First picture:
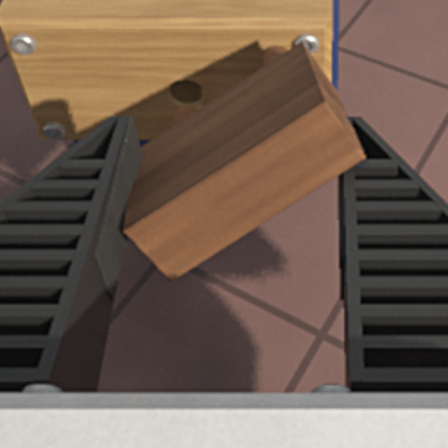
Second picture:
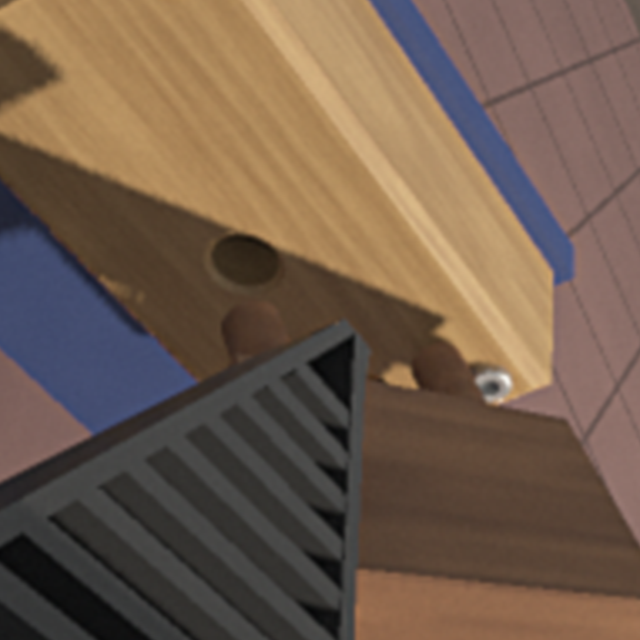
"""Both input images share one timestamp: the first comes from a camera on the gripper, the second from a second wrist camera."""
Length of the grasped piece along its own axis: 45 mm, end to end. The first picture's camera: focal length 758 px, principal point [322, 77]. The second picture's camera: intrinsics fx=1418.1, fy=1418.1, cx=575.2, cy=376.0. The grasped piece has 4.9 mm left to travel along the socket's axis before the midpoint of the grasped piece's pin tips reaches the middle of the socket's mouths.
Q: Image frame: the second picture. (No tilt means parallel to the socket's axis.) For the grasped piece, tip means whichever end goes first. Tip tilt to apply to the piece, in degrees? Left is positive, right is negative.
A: -21°

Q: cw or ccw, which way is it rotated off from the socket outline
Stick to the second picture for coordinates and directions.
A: ccw

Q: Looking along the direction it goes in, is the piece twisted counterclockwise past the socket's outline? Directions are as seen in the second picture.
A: Yes.

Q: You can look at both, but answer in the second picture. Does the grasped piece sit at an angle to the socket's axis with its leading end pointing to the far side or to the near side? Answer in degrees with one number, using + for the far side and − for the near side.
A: 7

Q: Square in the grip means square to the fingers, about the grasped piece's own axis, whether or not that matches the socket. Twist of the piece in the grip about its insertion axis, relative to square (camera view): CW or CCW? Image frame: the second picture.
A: CCW

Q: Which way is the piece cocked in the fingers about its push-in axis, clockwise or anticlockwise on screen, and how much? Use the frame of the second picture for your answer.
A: anticlockwise, 32°

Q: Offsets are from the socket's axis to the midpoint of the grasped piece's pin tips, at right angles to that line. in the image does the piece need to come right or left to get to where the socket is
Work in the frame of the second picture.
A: left

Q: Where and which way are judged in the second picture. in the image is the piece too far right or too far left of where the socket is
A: too far right

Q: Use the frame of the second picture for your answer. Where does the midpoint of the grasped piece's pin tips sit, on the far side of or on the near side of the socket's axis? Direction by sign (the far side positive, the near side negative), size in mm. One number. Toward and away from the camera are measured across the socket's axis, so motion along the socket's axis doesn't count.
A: -4.6

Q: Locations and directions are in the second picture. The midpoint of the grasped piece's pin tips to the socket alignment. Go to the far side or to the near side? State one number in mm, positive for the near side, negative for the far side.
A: -4.6
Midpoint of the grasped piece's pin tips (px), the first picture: [232, 88]
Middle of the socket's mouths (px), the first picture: [237, 93]
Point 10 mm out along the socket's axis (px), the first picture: [233, 125]
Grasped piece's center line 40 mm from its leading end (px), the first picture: [243, 180]
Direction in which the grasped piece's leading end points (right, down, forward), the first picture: [-0.16, -0.39, 0.91]
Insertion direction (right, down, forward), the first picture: [0.00, -0.69, 0.73]
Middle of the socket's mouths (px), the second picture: [305, 334]
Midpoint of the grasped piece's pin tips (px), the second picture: [346, 342]
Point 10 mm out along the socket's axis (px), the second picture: [293, 393]
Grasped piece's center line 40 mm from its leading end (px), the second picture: [459, 597]
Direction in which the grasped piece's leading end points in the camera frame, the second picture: [-0.38, -0.62, 0.69]
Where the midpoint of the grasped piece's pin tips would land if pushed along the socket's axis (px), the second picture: [351, 314]
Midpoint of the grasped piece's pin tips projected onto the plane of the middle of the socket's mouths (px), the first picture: [234, 73]
